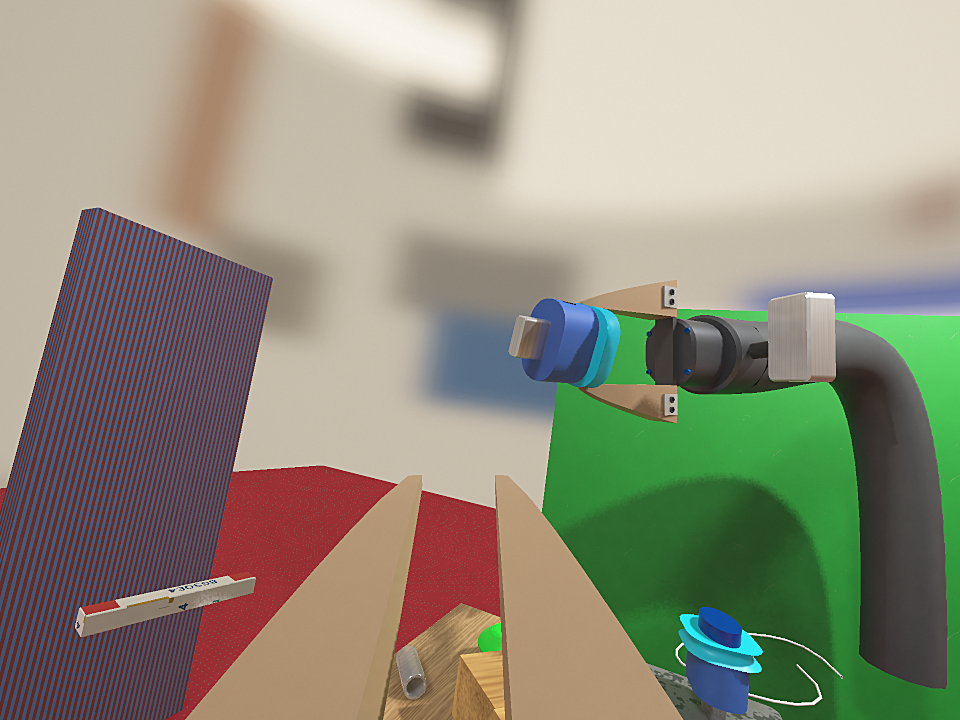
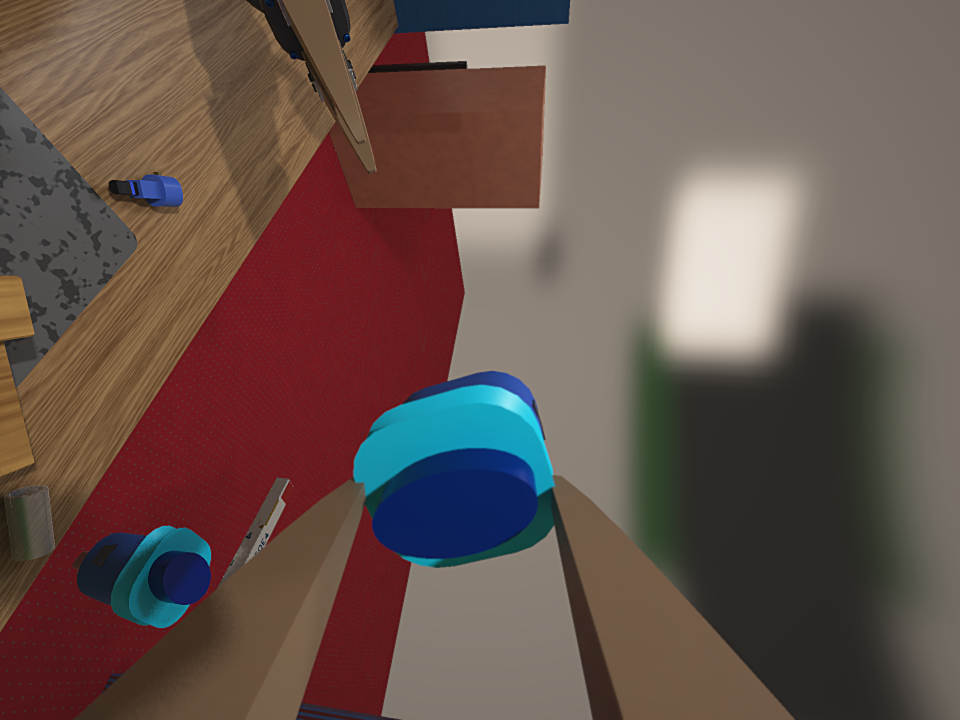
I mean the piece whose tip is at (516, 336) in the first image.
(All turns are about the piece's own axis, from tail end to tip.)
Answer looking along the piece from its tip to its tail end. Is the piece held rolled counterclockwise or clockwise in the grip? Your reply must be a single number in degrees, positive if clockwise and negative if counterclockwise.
18
